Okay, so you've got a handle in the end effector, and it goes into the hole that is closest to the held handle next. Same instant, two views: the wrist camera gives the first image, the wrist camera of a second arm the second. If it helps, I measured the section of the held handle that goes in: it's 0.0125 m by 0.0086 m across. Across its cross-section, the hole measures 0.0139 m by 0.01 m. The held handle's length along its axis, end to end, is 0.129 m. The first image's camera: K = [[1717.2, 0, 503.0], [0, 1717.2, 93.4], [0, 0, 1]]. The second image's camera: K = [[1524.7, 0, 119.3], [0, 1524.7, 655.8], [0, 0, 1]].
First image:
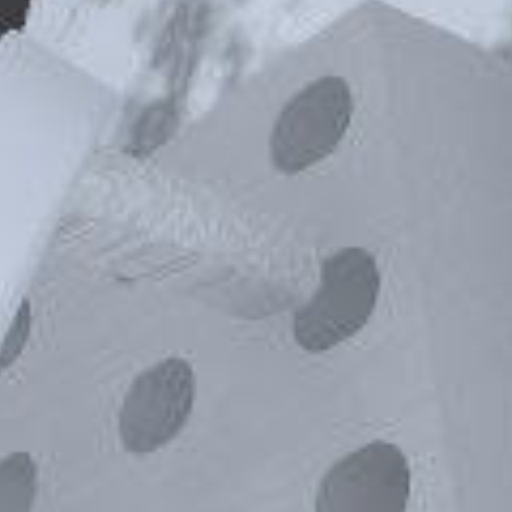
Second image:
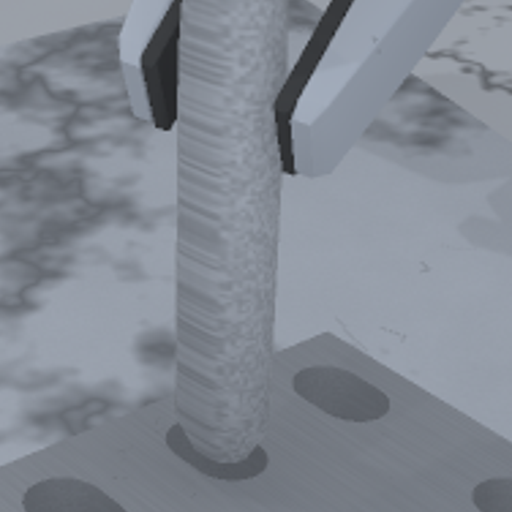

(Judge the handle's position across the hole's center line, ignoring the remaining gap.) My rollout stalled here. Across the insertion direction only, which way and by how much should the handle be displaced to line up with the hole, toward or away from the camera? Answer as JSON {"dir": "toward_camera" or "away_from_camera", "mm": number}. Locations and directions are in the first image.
{"dir": "toward_camera", "mm": 3.7}
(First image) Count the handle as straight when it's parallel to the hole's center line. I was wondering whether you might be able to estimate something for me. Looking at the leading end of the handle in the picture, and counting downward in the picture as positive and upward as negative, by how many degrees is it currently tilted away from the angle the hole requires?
+4°
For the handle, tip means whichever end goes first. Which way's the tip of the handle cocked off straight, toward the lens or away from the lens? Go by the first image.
Away
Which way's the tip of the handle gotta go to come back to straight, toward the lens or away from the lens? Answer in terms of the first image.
Toward
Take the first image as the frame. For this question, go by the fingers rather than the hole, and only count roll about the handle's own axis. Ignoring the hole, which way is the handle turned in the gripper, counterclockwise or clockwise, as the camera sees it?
It's turned clockwise in the gripper.
